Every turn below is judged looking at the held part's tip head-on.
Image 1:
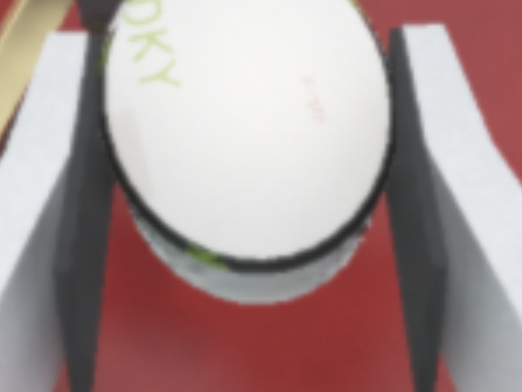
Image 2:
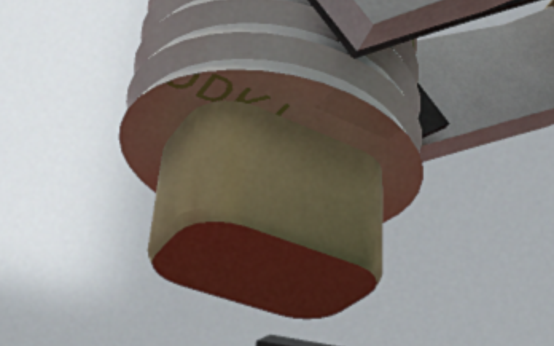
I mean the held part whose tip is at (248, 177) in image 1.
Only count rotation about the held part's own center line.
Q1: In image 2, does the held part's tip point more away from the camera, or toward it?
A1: Toward
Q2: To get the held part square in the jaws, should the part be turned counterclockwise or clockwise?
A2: Counterclockwise
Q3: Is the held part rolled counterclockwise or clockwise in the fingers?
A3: Clockwise
